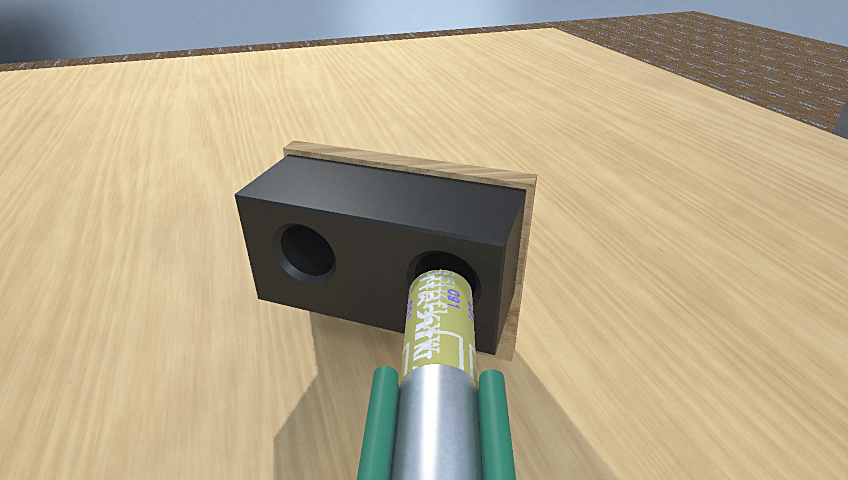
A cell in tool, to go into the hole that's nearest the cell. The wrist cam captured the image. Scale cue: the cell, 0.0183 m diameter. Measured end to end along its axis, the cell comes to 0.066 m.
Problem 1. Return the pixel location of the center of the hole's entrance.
[443, 283]
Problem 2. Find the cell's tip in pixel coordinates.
[440, 294]
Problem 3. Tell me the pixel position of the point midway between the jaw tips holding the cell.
[438, 391]
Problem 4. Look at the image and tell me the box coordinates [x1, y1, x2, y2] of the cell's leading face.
[409, 269, 471, 318]
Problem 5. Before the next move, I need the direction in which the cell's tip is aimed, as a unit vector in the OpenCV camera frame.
[0.04, -0.54, 0.84]
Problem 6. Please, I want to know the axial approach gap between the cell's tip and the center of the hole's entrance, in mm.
4.2 mm
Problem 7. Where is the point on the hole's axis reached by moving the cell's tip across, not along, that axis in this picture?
[438, 292]
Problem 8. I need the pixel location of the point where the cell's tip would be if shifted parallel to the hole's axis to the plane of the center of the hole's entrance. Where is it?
[444, 285]
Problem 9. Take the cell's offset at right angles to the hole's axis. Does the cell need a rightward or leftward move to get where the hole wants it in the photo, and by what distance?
Leftward, 0.7 mm
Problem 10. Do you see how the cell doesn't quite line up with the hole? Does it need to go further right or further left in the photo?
It needs to go further left.
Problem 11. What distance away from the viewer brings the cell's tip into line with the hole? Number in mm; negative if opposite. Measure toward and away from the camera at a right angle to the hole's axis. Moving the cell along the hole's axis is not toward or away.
-0.6
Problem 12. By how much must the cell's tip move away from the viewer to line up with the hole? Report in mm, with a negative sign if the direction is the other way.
-0.6
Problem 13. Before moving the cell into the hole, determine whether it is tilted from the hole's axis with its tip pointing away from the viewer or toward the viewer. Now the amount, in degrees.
Away, 6°
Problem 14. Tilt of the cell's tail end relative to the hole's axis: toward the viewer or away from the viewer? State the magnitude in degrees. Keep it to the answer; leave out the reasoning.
Toward, 6°
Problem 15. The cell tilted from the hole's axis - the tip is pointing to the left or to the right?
Left
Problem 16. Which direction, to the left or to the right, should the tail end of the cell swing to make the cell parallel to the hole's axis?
Left
